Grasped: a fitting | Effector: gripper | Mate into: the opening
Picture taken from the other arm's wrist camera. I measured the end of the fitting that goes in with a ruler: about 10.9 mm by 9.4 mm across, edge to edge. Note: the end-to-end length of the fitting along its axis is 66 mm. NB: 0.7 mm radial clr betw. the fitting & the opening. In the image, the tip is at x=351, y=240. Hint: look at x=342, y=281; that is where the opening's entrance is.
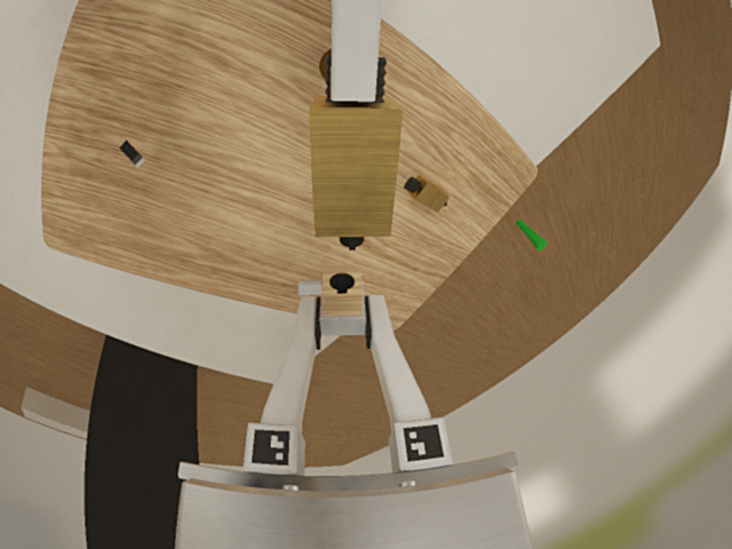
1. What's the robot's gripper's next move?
Shift the fitting 3.8 mm to the left and 1.8 mm further from the camera. Then slide it straight in.
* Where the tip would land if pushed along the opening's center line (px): x=350, y=284
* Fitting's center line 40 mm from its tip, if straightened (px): x=354, y=137
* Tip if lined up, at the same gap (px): x=341, y=238
